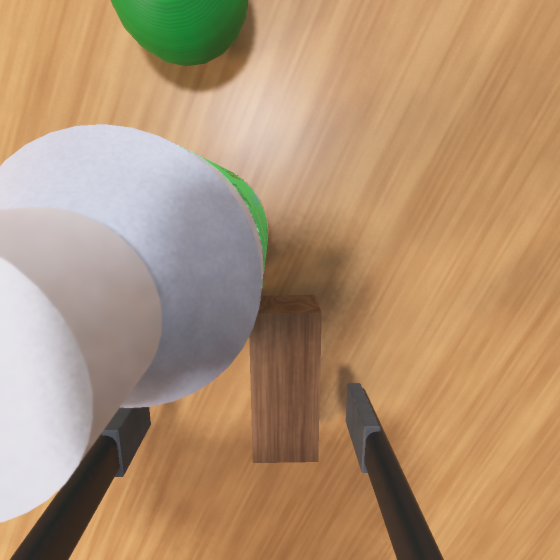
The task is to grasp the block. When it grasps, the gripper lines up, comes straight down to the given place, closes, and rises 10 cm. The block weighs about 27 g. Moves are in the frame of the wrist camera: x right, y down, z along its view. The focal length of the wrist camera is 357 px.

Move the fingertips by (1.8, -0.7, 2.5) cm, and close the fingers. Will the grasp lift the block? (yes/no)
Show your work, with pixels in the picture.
Open fingertips: (210, 370) and (376, 368)
Their height above the table: 1.0 cm
Way in: clear.
The fingers overlap it by 1.4 cm from their tips.
Width at the pads: 2.7 cm
Once gripped, the pads press on it head-on.
Weight: about 27 g
Center of mass: (284, 376), 0.3 cm horizontally from the middle of where it's gripped
The pads can hold that.
Answer: yes
